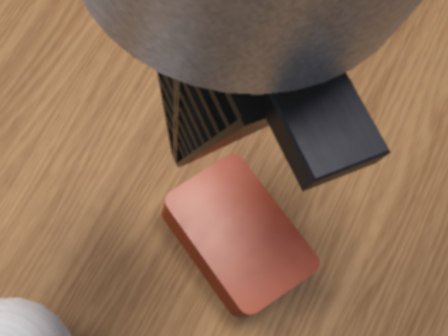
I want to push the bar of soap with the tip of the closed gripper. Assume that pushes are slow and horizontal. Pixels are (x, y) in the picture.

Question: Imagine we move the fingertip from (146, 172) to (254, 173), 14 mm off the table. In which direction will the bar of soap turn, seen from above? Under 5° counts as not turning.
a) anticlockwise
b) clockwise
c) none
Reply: b
